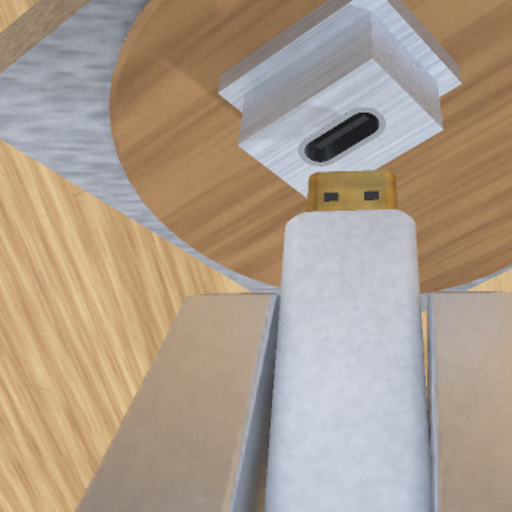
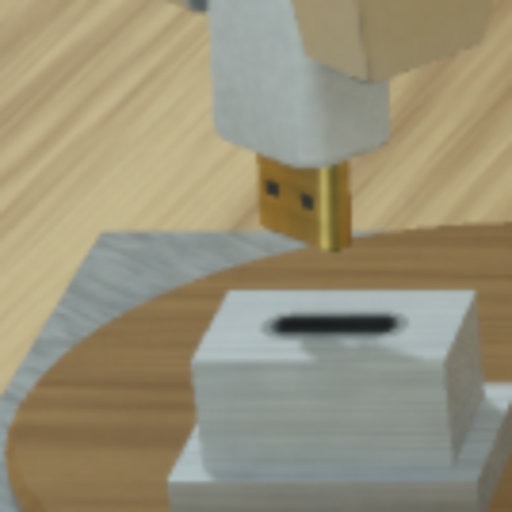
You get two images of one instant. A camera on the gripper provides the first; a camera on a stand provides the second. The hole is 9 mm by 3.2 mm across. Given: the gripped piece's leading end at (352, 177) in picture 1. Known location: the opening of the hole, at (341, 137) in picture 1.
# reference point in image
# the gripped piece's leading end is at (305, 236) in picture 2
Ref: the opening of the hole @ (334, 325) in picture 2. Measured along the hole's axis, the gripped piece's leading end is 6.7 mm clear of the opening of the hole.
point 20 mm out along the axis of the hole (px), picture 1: (341, 297)
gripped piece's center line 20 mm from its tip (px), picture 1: (351, 370)
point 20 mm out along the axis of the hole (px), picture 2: (308, 54)
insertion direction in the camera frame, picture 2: [0.05, 0.93, 0.37]
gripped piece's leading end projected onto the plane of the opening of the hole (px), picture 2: (314, 326)
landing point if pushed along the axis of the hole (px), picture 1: (351, 130)
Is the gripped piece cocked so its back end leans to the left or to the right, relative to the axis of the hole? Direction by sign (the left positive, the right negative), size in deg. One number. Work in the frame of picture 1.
+1
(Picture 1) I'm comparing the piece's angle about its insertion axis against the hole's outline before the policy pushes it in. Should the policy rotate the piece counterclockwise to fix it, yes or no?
Yes.
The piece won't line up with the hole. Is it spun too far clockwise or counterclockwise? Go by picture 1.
It's spun 37° too far clockwise.
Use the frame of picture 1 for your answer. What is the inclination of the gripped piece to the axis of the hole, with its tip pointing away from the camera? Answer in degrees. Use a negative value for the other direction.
-4
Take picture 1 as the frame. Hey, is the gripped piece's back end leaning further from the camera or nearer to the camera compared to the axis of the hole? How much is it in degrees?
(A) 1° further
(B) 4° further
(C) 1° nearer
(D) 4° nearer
B
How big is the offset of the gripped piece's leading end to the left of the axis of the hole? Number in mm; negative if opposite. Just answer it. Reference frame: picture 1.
-1
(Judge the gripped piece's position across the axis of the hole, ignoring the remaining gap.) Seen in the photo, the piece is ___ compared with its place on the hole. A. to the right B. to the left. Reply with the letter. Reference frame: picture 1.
A
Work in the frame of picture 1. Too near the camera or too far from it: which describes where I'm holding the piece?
Too near the camera.
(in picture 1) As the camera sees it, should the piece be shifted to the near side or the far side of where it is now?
the far side
